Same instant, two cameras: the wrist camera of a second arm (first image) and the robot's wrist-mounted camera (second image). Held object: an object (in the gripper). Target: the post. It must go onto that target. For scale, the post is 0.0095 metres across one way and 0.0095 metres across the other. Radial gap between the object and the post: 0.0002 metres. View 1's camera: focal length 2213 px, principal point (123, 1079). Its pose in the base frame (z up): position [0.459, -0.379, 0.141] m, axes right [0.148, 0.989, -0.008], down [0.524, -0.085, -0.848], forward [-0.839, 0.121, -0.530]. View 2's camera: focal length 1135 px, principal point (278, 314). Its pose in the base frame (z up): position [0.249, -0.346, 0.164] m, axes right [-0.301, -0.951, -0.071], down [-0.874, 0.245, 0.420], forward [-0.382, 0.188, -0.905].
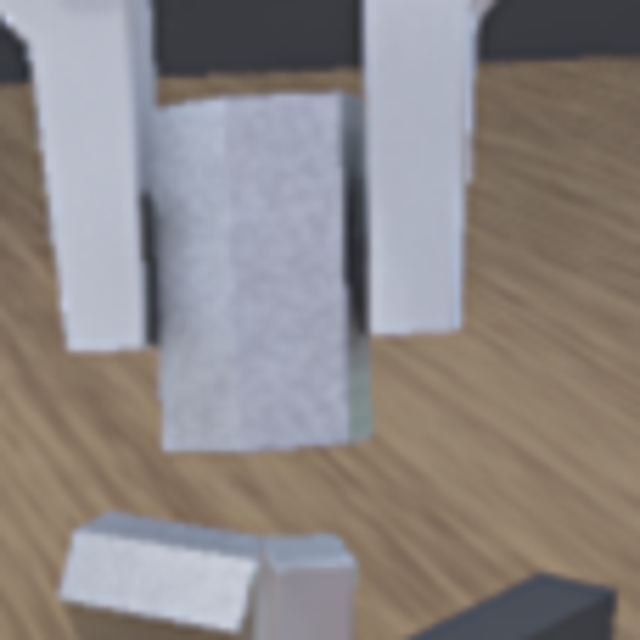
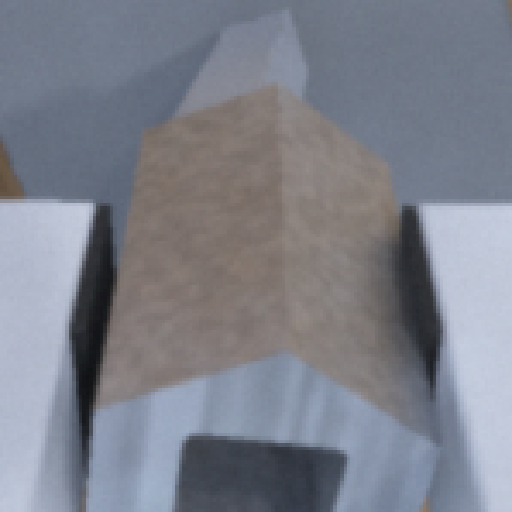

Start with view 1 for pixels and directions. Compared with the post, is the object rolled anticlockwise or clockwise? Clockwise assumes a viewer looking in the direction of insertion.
clockwise
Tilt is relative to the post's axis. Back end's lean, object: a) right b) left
b
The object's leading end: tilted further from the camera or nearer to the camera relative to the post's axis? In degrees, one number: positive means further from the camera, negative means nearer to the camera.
-12
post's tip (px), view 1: (306, 547)
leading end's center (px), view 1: (269, 445)
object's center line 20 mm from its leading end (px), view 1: (262, 251)
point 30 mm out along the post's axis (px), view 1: (316, 271)
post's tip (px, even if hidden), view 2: (220, 170)
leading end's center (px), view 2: (256, 206)
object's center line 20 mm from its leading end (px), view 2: (256, 352)
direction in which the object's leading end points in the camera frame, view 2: [-0.01, -0.60, 0.80]
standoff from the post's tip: 11.6 mm
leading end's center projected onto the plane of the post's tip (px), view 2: (267, 165)
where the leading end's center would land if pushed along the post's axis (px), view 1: (266, 547)
